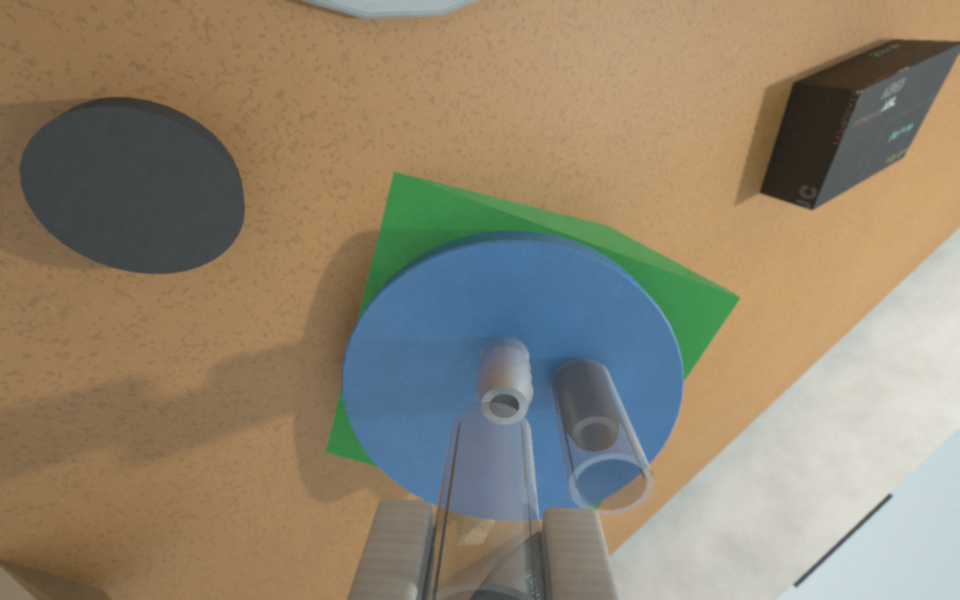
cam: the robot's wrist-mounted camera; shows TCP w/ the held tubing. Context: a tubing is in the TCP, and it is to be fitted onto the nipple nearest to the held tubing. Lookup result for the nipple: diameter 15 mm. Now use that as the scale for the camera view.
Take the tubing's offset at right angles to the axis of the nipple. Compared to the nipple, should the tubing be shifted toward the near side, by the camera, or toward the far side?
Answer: Toward the near side, 1.0 mm.
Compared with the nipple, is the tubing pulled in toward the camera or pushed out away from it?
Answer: Pushed out
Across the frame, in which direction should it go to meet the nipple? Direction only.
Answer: right
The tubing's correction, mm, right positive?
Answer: 3.2 mm
